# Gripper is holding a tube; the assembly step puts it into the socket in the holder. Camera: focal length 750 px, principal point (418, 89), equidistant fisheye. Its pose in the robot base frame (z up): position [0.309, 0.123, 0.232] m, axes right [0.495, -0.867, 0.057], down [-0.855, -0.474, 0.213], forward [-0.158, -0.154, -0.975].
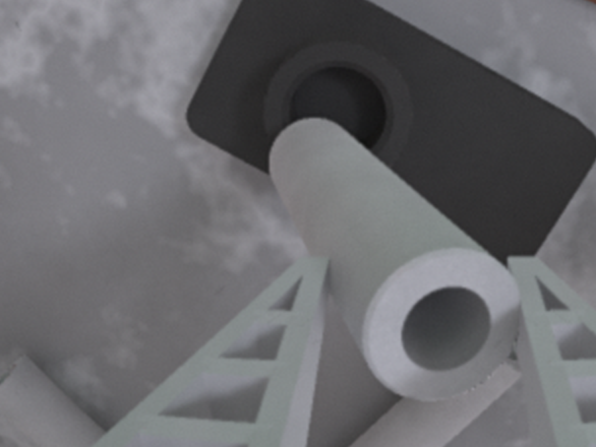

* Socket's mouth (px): (337, 116)
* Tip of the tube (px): (313, 162)
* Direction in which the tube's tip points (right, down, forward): [-0.31, -0.14, 0.94]
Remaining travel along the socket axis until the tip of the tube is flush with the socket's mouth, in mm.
Hard to tell when looking along the axis: probably 1 to 23 mm. A side view would settle it.
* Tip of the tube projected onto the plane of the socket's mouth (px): (315, 152)
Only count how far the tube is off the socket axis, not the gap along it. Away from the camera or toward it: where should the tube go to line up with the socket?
Toward it
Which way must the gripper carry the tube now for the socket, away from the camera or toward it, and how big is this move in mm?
Toward the camera, 11.3 mm.
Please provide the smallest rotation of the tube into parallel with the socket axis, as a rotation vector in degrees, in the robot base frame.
[-11, -11, 0]
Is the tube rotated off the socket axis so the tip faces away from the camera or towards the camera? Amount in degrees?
Away, 8 degrees
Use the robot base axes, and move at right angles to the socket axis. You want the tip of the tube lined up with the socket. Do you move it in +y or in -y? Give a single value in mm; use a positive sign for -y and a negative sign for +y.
0.3
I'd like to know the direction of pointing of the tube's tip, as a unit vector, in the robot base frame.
[-0.19, 0.19, -0.96]
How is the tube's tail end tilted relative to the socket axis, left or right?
Right
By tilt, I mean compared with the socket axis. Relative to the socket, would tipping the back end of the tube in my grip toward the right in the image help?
No
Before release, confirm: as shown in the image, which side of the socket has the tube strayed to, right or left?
Left
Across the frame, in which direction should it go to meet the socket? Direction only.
right
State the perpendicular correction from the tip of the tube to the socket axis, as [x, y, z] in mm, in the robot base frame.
[11.8, -0.3, 0.0]
